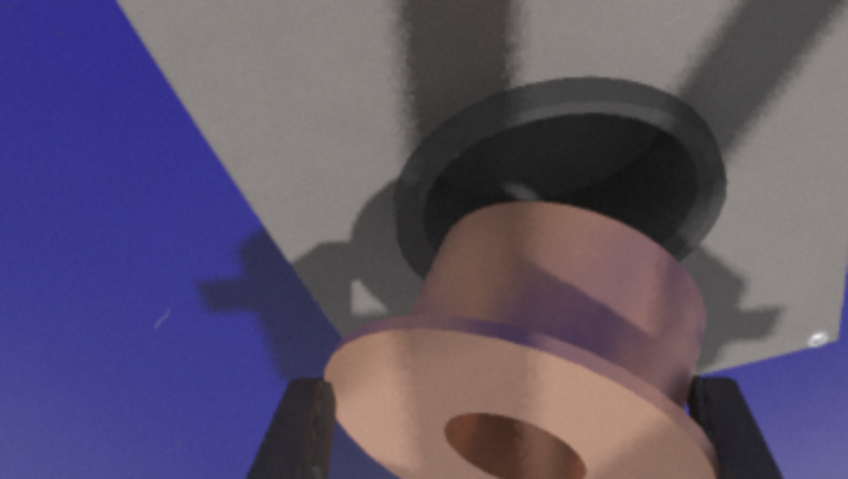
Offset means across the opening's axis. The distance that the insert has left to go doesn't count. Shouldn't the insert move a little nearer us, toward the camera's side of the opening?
No
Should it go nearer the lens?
No
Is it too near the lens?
Yes
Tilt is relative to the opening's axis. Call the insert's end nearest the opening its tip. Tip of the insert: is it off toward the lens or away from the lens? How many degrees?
Away from the lens, 7°
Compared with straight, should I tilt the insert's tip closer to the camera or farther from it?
Closer to the camera.
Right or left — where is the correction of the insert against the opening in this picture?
Right
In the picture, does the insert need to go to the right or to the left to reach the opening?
It needs to go to the right.
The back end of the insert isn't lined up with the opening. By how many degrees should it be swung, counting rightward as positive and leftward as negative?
+25°
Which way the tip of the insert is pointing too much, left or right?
It points too much to the right.
